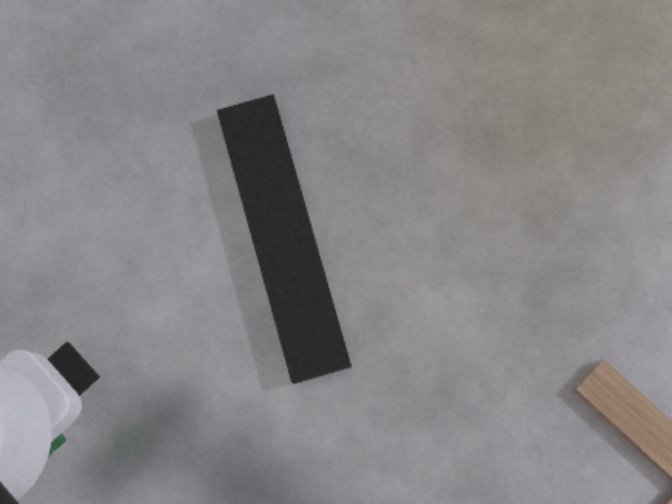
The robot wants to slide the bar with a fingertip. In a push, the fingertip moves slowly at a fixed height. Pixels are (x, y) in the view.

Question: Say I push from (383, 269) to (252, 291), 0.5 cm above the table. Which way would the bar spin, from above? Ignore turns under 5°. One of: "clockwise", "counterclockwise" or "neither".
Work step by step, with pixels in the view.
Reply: In the view, it goes mostly left.
The center of mass is at (283, 237).
The push's line passes below the center of mass.
Pushing left, below the center of mass, turns it clockwise.
Answer: clockwise
